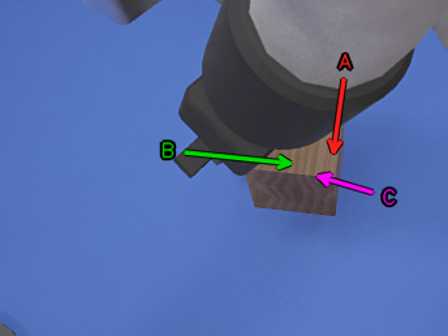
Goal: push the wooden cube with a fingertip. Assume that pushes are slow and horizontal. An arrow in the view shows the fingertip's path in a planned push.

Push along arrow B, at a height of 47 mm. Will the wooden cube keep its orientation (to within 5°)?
No
